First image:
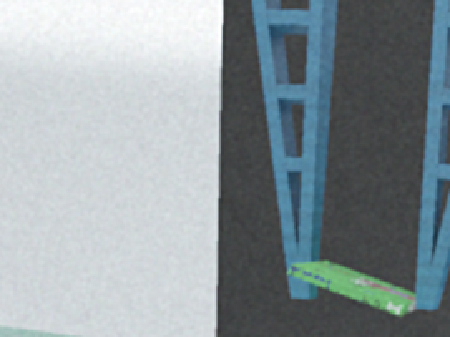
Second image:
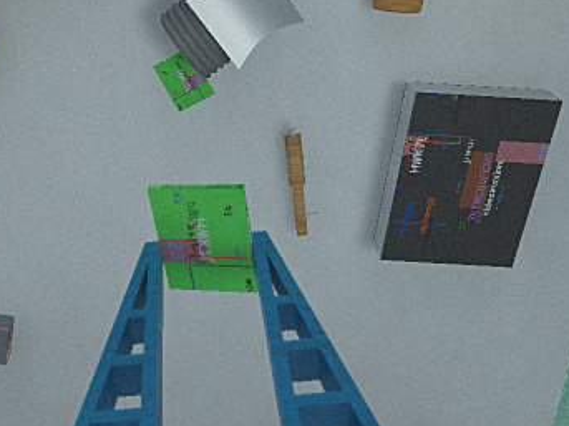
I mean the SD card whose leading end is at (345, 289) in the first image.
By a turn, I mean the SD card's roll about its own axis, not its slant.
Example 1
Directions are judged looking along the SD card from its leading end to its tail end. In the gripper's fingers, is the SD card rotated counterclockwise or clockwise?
Clockwise

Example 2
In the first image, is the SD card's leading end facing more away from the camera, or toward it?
Toward

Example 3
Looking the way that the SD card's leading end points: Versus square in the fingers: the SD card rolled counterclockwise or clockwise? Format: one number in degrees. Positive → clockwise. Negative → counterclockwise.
-16
